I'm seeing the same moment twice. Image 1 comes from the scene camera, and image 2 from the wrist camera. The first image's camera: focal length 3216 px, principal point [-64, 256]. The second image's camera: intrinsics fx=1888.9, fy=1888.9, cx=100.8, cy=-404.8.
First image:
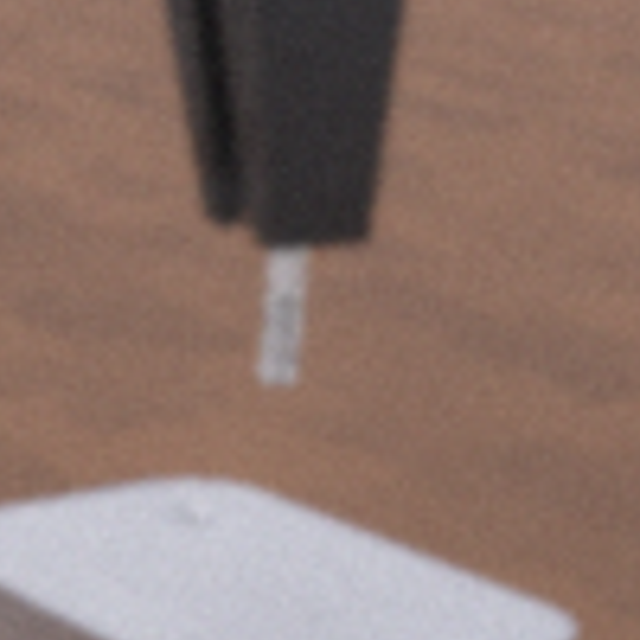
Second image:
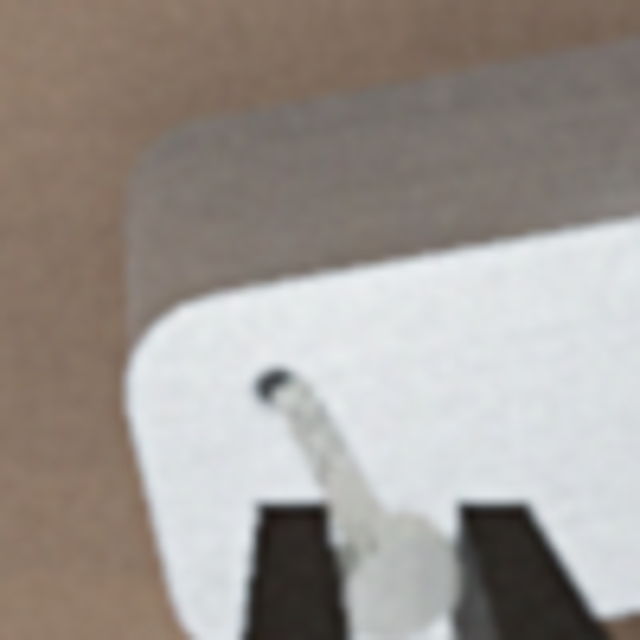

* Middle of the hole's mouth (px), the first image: [193, 513]
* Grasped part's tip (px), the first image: [277, 377]
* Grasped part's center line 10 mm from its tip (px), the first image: [286, 271]
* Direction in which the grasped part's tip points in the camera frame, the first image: [-0.03, 0.90, 0.44]
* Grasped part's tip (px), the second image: [295, 398]
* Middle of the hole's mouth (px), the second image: [277, 392]
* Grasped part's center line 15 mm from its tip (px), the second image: [389, 568]
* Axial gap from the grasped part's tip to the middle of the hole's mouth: 11 mm
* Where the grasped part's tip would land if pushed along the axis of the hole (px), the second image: [279, 294]
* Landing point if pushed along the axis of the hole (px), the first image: [279, 503]
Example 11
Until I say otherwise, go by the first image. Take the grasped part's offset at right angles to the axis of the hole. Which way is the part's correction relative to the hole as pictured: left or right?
Left
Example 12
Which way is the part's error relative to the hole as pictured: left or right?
Right
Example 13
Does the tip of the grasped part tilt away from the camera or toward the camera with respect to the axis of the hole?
Away
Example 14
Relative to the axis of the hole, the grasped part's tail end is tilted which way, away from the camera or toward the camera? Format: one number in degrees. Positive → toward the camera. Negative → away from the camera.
+14
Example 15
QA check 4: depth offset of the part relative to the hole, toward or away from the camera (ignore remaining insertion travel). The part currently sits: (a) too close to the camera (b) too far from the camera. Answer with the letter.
b
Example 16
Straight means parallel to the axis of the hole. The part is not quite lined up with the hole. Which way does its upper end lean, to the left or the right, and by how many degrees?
To the right, 5°
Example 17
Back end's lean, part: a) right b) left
a
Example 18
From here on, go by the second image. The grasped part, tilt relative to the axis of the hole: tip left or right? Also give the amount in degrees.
Left, 15°
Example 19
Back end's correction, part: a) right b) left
b
